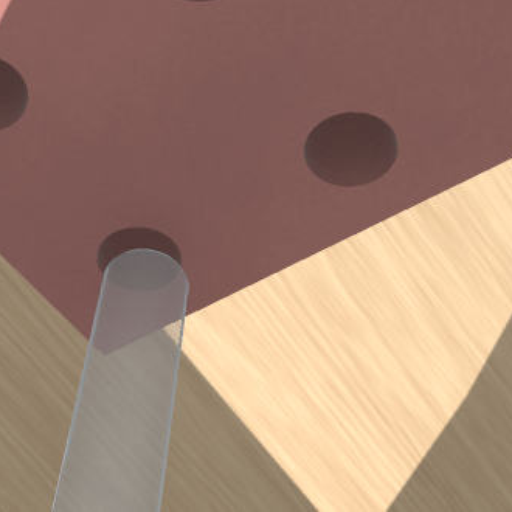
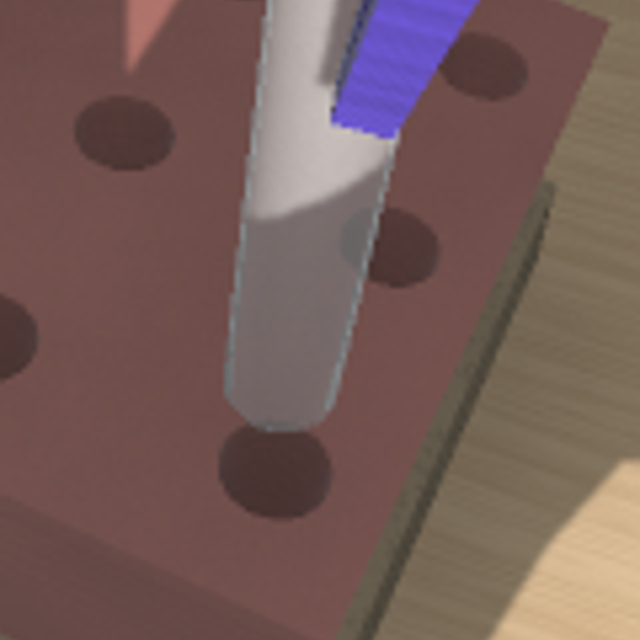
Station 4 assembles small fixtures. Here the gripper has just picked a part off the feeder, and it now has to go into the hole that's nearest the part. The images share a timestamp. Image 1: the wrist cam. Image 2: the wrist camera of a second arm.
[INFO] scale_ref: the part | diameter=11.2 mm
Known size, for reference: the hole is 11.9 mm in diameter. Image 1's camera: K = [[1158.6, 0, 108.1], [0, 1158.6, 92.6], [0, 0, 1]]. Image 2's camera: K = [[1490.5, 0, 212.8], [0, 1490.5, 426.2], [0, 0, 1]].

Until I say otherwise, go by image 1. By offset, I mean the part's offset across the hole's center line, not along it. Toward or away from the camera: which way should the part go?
Away from the camera

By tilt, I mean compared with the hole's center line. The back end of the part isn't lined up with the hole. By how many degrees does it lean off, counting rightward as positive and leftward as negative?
-4°

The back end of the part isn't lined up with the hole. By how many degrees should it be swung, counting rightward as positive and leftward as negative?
+4°

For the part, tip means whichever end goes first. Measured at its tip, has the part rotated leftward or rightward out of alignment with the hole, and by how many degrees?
Rightward, 4°

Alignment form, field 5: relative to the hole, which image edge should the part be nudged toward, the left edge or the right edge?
Left edge

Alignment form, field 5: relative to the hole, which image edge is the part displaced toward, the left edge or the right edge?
Right edge

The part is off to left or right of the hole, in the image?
Right
